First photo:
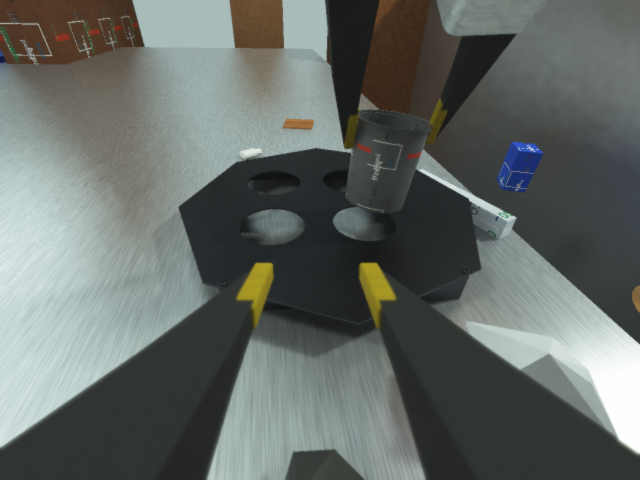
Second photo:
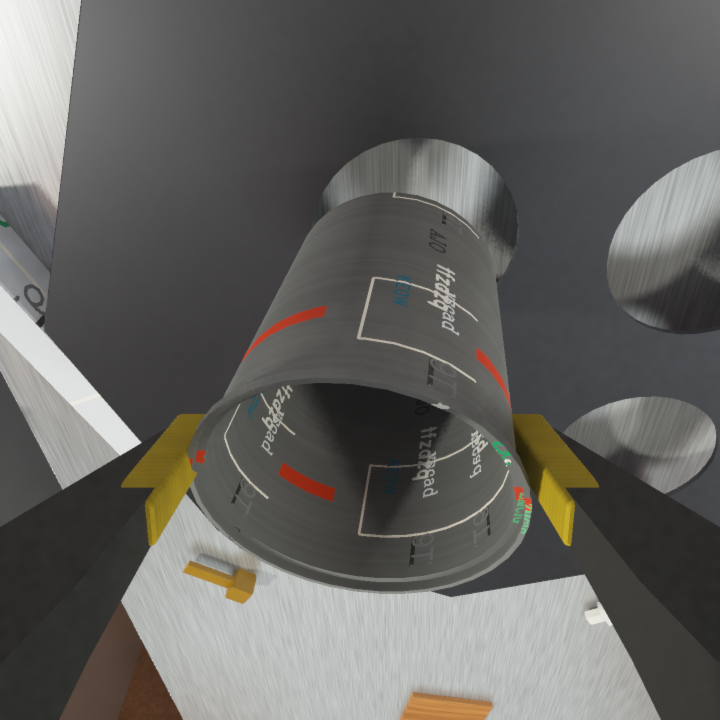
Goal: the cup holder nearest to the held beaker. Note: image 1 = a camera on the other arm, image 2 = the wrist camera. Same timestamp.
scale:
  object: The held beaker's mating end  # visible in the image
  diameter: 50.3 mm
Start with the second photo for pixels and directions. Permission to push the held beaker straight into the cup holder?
No. Swing the held beaker's back end 6° to the right and 3° toward the viewer, pivoting on its leading end. Move the held beaker 5.5 mm to the right. Then slide it straight in.
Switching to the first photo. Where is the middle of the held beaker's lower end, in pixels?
(374, 198)
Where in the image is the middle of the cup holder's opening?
(364, 221)
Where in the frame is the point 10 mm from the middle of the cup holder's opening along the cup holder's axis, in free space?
(365, 212)
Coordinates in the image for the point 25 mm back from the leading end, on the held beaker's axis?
(380, 171)
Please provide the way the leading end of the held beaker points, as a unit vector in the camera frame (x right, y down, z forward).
[-0.11, 0.83, 0.55]
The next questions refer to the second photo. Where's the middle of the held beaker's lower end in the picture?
(394, 284)
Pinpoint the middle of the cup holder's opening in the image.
(414, 241)
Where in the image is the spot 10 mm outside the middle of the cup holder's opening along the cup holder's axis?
(415, 258)
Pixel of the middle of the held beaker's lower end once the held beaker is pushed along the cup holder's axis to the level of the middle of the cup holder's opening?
(394, 240)
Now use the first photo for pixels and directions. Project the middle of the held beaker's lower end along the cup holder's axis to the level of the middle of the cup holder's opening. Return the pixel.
(370, 221)
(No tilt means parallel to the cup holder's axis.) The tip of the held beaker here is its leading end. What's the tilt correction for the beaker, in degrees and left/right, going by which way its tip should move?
4° right
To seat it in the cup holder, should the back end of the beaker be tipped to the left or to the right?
left
